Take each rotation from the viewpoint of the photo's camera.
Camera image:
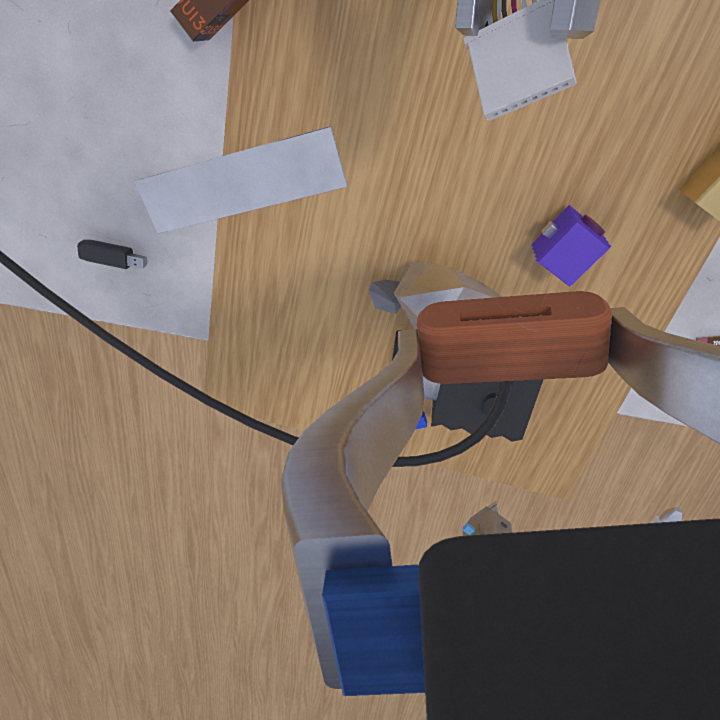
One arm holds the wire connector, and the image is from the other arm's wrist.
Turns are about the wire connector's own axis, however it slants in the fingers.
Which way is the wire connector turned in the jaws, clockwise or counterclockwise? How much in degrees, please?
Clockwise, 11°
